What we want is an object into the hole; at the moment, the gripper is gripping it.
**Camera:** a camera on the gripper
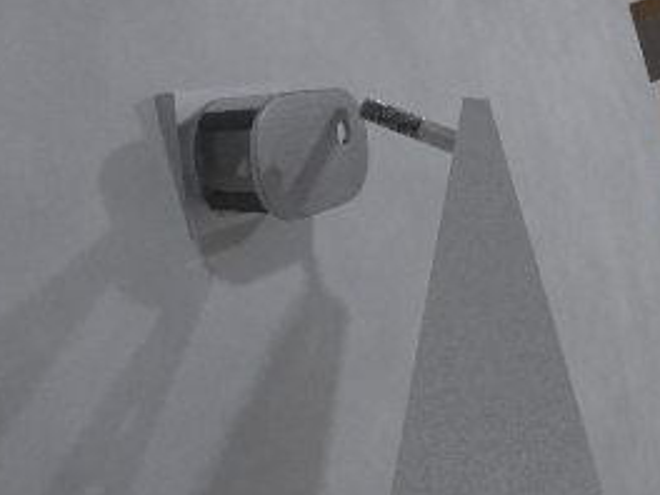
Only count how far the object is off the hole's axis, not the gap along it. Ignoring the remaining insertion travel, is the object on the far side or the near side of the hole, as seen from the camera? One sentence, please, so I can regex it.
It is on the far side.

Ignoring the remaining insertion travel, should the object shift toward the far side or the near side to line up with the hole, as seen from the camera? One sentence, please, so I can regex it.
It should shift toward the near side.

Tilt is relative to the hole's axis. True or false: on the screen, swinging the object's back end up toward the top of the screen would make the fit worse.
False

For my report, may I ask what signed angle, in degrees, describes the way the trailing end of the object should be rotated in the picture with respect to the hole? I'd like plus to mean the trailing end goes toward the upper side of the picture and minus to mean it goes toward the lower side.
+21°
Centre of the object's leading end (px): (365, 107)
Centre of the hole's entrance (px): (344, 131)
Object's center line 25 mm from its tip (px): (447, 139)
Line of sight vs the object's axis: 60°
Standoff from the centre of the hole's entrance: 4.6 mm
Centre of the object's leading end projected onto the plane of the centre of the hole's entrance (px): (351, 108)
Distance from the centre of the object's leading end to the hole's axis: 7.0 mm
